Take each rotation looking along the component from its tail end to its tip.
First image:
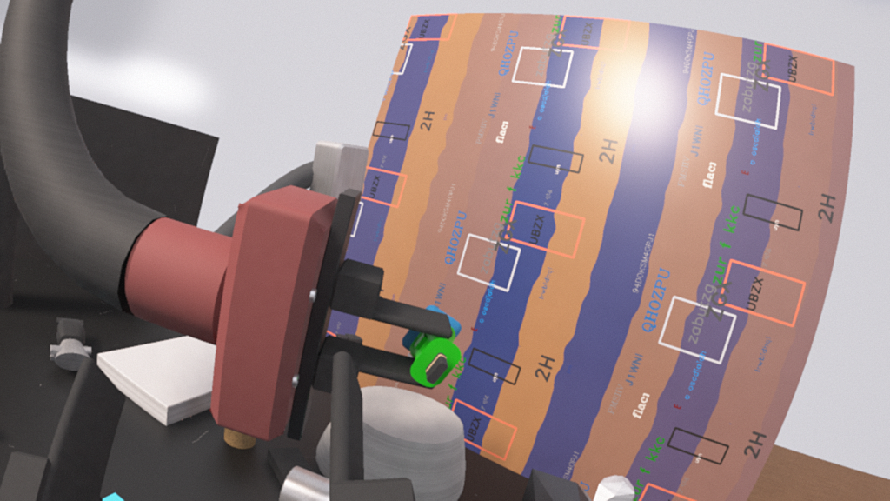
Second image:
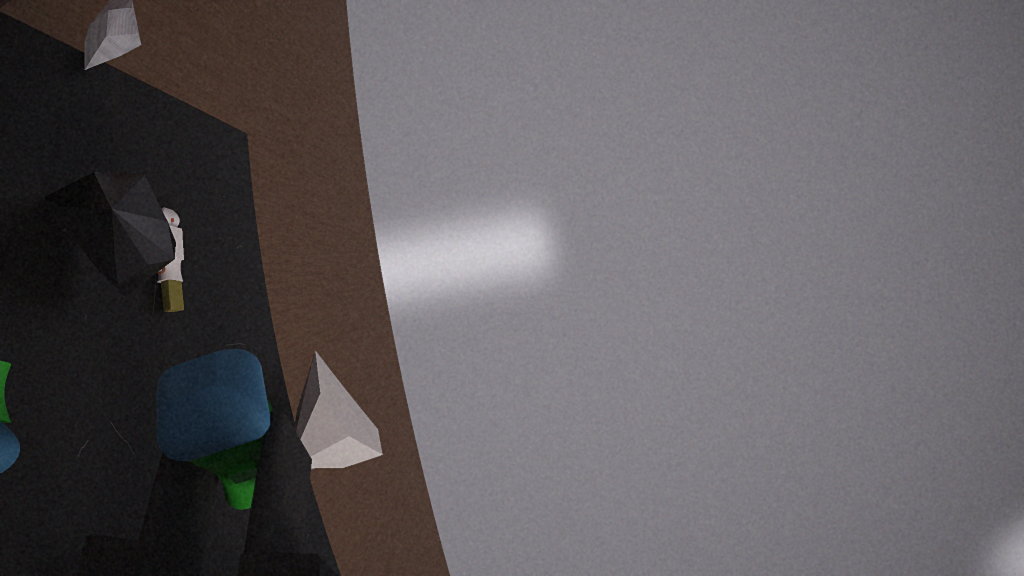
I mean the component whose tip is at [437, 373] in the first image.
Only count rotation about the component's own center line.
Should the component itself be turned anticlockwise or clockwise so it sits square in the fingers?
clockwise

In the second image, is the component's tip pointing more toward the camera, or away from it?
away

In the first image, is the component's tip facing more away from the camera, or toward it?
toward
